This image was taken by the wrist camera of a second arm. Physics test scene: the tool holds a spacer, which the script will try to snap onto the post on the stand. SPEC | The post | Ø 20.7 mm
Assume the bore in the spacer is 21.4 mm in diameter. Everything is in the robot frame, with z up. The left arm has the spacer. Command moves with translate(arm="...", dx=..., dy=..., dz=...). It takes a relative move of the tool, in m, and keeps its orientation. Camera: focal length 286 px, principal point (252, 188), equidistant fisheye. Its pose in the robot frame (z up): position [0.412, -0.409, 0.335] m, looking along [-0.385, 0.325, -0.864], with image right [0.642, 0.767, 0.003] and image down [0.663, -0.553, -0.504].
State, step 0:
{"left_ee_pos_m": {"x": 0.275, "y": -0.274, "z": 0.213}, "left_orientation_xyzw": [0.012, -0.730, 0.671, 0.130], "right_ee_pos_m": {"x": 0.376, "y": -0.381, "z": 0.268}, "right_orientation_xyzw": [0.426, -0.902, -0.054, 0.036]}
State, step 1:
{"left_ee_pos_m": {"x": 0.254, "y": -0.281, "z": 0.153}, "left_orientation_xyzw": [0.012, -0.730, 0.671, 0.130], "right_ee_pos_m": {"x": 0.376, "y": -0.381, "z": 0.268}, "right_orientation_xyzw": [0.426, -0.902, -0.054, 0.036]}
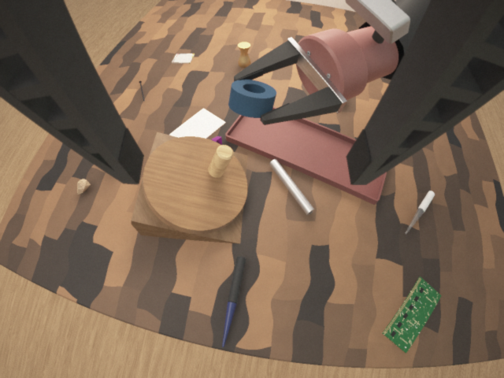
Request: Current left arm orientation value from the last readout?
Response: [0.012, -0.730, 0.671, 0.130]

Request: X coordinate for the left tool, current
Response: 0.254 m
